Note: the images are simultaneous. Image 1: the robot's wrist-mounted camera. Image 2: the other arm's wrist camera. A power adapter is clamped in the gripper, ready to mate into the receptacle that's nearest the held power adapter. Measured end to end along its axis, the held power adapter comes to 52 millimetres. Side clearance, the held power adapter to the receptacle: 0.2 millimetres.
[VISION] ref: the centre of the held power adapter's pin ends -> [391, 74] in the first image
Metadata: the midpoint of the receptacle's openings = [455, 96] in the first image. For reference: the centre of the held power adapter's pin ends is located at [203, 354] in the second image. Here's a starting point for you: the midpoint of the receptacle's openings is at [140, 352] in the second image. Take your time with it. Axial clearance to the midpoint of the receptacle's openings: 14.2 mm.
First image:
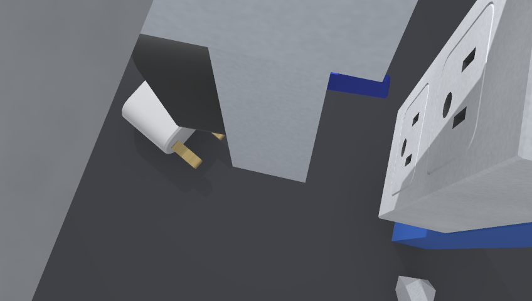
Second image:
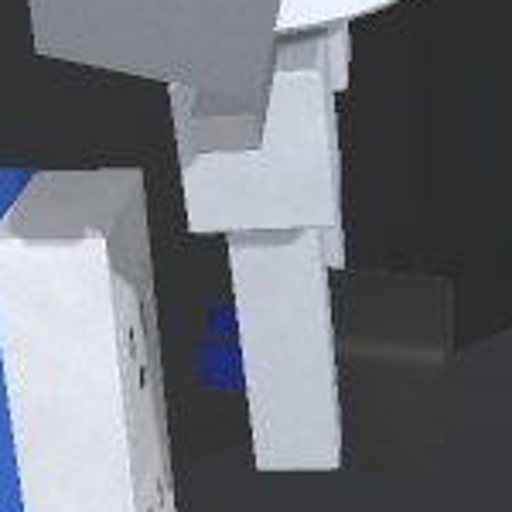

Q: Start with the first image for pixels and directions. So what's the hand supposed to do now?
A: Swing the power adapter's back end 3 degrees toward the top of the picture and 7 degrees toward the viewer, pivoting on its leading end. Roll it 10 degrees clockwise, as seen from its back end. Shift the power adapter 2.0 mm toward the bottom of the picture. Then push it straight in.
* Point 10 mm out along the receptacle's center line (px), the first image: [408, 87]
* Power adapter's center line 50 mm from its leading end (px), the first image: [181, 45]
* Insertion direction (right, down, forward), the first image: [0.97, 0.21, -0.11]
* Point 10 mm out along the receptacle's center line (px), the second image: [185, 352]
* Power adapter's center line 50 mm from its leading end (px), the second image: [435, 377]
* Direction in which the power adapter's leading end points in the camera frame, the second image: [-0.98, -0.08, 0.18]
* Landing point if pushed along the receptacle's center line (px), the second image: [138, 354]
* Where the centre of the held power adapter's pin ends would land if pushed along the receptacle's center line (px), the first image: [457, 87]
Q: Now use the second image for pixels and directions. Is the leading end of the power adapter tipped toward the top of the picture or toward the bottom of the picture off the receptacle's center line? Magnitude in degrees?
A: Up, 7 degrees
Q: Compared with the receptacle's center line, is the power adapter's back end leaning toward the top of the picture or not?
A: No
